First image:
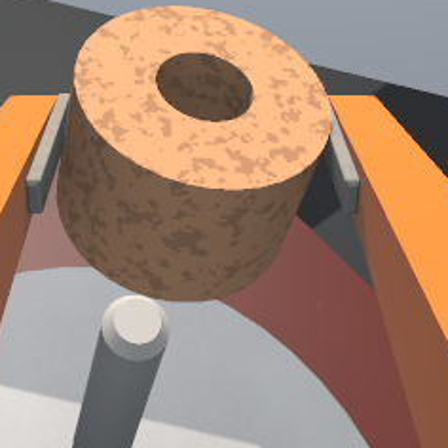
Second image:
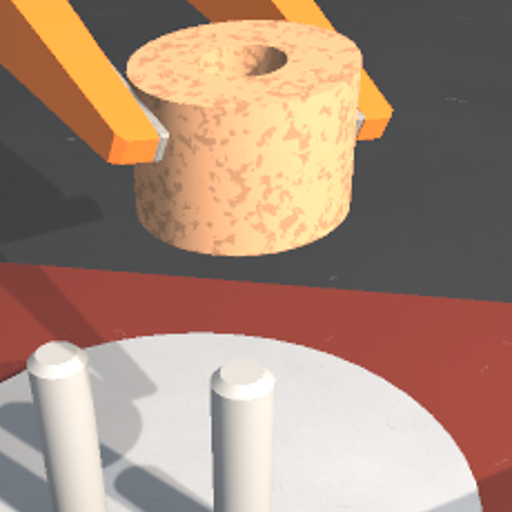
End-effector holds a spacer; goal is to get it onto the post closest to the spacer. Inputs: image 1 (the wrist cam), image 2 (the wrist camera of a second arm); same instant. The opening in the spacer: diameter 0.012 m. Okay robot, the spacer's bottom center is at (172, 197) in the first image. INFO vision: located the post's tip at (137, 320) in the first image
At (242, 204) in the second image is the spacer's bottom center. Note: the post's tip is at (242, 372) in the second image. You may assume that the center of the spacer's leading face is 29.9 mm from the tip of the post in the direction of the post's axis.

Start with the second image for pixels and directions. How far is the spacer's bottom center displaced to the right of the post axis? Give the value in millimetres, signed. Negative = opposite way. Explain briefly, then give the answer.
Bottom at (242, 204), post at (242, 372)
Gap along the axis ≈ 29.9 mm
Pushed straight on, it lands at (242, 372)
Its miss has a component of 0.6 px to the right
Scale that way ≈ 5.98 px/mm
Offset = 0.6 / 5.98 = 0.1 mm
=> 0.1
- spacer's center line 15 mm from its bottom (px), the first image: (195, 117)
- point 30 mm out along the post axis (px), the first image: (173, 196)
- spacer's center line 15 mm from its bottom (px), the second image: (242, 101)
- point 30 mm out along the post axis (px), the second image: (241, 203)
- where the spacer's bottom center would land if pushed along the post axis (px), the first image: (137, 320)

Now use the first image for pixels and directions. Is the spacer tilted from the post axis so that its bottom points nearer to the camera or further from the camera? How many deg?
1 deg nearer
